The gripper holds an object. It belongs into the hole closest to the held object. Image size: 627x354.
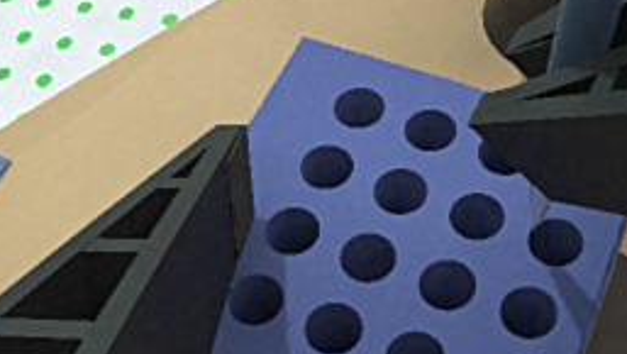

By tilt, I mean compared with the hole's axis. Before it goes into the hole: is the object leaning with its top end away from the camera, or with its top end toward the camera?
toward
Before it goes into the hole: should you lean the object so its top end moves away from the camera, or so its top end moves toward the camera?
away
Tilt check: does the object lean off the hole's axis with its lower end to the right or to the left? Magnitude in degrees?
3 degrees left
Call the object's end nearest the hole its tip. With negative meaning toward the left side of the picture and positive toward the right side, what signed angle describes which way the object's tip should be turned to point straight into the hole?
+3°
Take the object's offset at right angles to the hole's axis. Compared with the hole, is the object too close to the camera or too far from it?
Too far
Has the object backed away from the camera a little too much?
Yes
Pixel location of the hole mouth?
[555, 242]
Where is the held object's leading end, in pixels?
[532, 228]
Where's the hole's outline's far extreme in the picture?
[559, 218]
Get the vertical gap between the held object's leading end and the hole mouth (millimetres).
1.8
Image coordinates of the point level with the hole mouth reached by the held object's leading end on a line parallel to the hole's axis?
[532, 234]
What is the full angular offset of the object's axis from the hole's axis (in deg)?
8
